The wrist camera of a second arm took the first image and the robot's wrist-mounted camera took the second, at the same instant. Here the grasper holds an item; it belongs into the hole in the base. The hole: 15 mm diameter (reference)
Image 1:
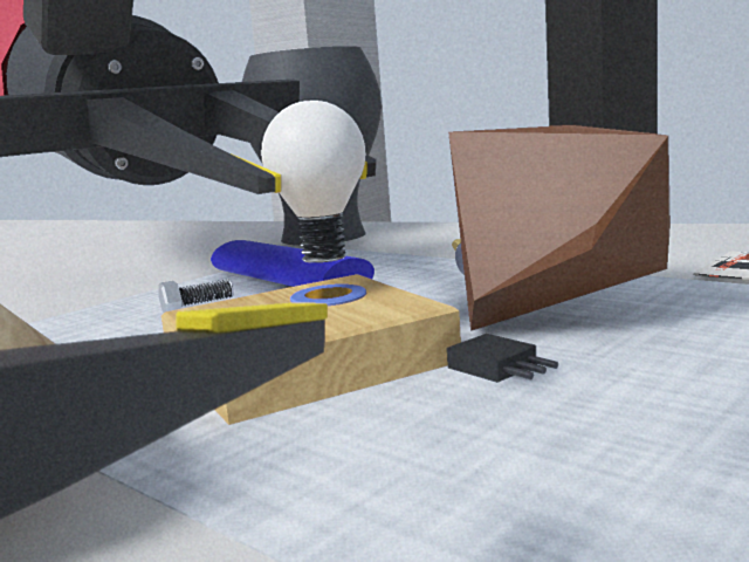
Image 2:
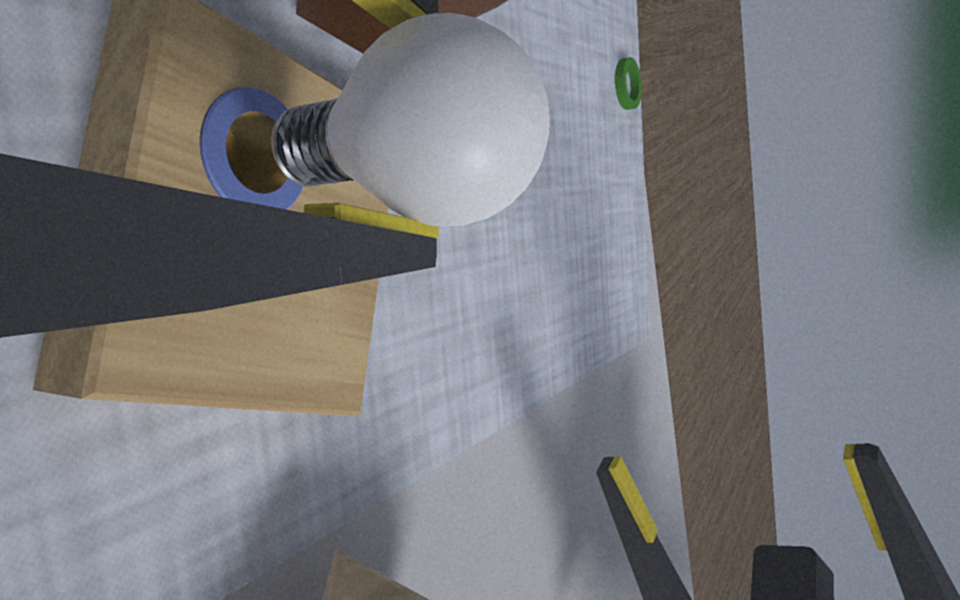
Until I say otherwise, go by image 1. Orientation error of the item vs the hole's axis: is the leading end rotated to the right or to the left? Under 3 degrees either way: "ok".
ok
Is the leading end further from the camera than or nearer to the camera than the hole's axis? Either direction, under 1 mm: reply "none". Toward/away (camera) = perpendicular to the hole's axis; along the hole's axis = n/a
none
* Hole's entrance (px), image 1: (328, 292)
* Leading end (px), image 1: (324, 258)
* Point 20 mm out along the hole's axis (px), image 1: (322, 229)
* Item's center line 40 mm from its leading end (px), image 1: (311, 126)
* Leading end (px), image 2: (300, 147)
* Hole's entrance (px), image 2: (260, 153)
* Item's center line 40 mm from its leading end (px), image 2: (491, 116)
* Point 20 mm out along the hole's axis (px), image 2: (338, 141)
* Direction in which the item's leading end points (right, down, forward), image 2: [-0.83, -0.01, 0.56]
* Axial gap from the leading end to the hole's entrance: 10.9 mm
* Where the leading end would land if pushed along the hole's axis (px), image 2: (259, 153)
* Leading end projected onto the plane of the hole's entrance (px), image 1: (327, 293)
